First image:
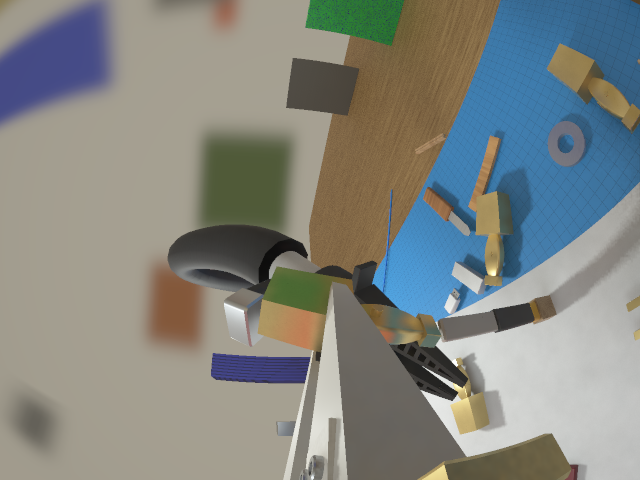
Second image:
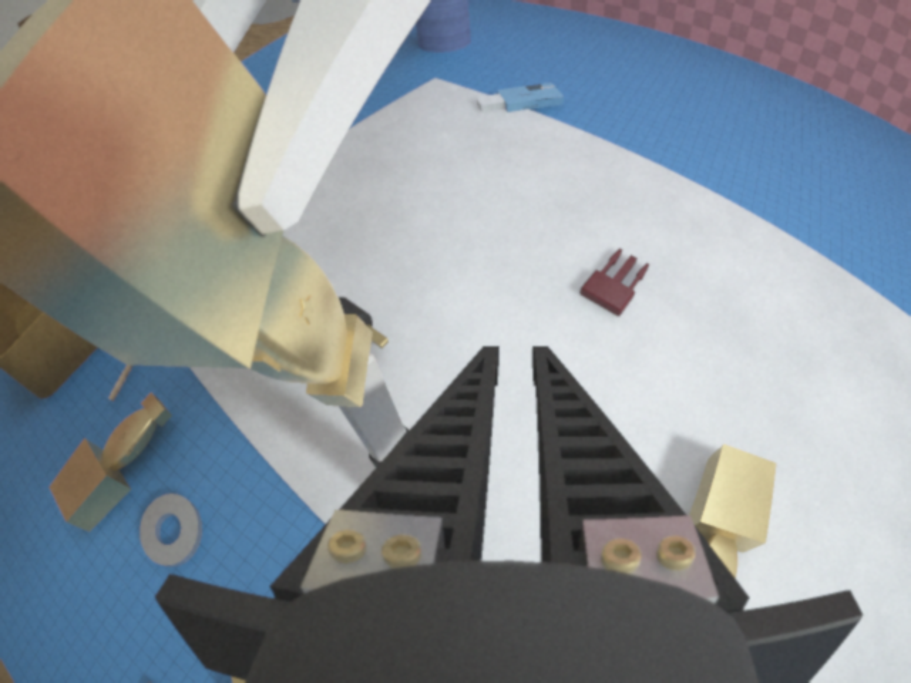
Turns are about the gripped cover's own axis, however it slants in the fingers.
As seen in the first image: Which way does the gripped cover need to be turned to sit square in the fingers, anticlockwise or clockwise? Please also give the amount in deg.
4° anticlockwise

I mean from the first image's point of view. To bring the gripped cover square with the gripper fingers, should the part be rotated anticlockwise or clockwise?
Anticlockwise
